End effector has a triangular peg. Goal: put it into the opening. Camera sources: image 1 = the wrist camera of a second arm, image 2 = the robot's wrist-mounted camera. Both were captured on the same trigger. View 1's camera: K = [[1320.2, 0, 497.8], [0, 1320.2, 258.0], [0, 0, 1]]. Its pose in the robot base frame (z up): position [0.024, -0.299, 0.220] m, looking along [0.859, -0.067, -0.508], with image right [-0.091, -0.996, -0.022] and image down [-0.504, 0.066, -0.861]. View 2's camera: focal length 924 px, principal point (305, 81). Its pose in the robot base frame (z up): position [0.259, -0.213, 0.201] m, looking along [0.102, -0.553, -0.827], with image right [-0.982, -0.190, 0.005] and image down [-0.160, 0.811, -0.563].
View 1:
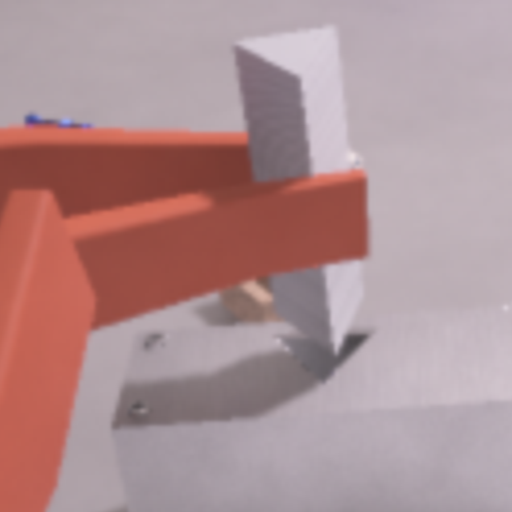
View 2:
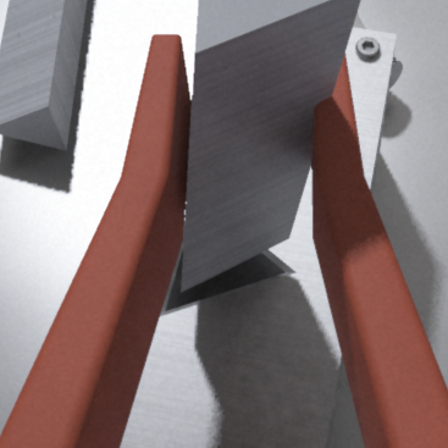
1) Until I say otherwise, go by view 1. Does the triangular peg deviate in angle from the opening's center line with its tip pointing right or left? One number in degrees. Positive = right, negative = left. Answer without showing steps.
1
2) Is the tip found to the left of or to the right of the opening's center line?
right
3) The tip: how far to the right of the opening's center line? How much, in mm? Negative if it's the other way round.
0.7
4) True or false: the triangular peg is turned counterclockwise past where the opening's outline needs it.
True
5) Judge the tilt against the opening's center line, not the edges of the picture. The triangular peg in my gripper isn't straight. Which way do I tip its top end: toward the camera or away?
Away from the camera.
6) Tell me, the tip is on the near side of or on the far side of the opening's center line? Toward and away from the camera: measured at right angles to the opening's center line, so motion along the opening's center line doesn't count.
near side
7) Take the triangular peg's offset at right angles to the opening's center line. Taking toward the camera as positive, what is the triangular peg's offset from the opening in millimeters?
1.3 mm
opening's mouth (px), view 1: (324, 348)
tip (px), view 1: (324, 321)
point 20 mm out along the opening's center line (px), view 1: (316, 276)
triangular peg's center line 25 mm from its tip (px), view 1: (313, 236)
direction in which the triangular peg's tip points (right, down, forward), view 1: [0.02, 0.79, 0.62]
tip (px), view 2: (219, 235)
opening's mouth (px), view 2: (215, 257)
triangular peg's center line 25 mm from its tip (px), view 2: (228, 171)
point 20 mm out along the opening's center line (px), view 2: (206, 208)
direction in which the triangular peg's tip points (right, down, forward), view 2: [-0.13, 0.53, 0.84]
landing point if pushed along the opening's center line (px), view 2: (223, 254)
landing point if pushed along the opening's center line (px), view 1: (327, 351)
